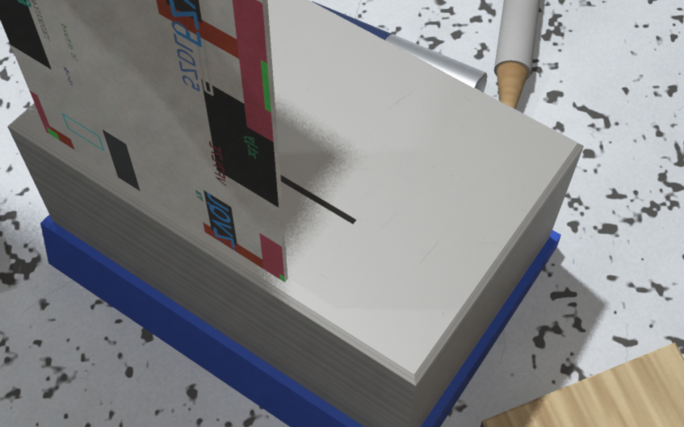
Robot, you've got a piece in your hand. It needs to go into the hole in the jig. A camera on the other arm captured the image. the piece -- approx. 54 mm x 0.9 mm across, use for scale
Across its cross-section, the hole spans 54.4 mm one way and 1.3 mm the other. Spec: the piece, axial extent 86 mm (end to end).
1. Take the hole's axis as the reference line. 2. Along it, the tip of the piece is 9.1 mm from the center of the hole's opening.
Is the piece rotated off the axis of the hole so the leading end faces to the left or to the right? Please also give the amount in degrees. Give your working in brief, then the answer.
Leading end at [162, 203]
30 mm back along its center line: [132, 91]
If it were straight, that would be at [130, 92]
The difference has a component of 1.5 px to the right
At about 6.92 px/mm, that's 1.5 / 6.92 = 0.2 mm
Its back end leans asin(0.2 / 30) = 0° that way
Answer: 0°
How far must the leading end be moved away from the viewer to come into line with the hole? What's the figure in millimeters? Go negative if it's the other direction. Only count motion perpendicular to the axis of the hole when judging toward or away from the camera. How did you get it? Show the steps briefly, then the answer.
Leading end at [162, 203], hole at [239, 153]
Gap along the axis ≈ 9.1 mm
Pushed straight in, it lands at [170, 230]
Its miss has a component of 62.3 px toward the viewer
Scale that way ≈ 4.37 px/mm
Offset = 62.3 / 4.37 = 14.3 mm
Answer: +14.3
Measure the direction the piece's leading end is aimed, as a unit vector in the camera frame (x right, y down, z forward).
[-0.05, 0.52, 0.85]
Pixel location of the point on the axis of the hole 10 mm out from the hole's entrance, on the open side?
[234, 121]
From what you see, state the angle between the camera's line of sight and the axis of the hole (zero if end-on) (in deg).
37°
